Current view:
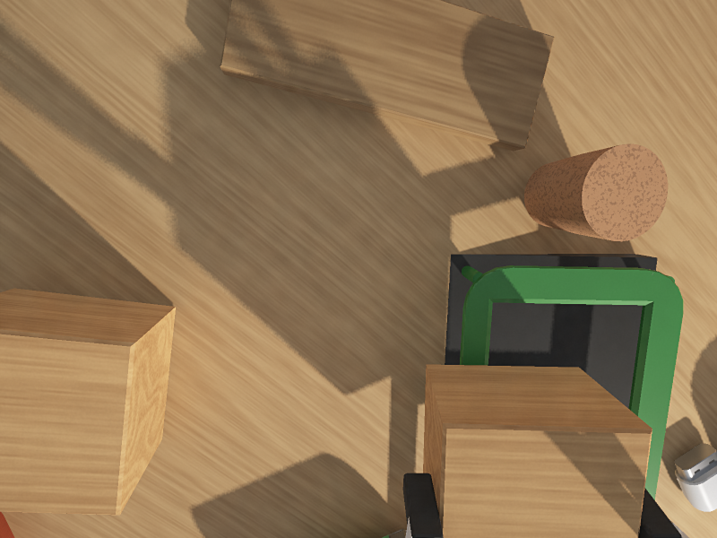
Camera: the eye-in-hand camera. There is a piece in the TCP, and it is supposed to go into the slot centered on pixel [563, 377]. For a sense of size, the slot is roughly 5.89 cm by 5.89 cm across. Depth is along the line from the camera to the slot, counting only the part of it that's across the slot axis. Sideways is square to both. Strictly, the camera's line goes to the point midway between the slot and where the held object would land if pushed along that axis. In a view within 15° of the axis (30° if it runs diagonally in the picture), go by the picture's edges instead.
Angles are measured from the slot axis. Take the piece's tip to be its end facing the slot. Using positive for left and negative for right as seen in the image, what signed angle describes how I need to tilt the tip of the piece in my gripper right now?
2°

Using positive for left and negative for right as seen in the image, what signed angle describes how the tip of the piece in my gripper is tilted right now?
-2°

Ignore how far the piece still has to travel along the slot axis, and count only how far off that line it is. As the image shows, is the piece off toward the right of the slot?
No
